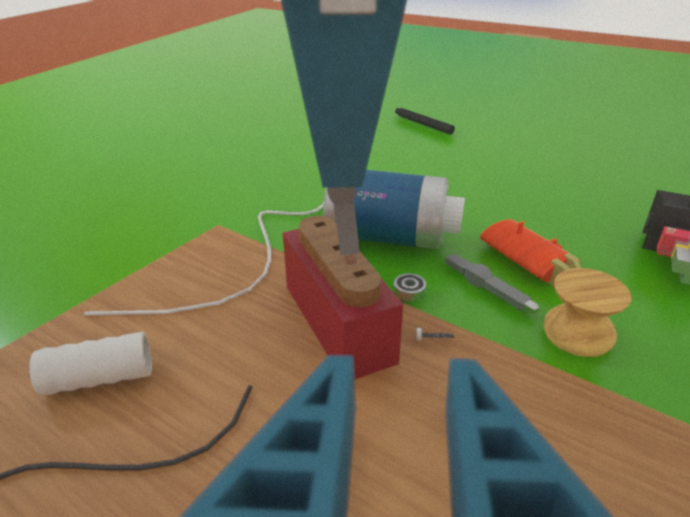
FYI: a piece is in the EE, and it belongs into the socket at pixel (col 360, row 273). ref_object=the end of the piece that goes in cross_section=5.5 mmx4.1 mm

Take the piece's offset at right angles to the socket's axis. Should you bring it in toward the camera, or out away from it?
Out away from it
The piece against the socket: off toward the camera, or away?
toward the camera
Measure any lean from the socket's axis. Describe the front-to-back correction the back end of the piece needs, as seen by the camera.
Leaning away from the camera
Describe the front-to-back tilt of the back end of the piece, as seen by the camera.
Leaning toward the camera
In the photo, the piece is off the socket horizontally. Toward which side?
The left side
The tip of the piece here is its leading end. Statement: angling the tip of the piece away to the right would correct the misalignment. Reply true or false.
false
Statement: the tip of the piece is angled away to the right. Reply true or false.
true
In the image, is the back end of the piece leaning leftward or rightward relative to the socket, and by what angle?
Leftward, 5°
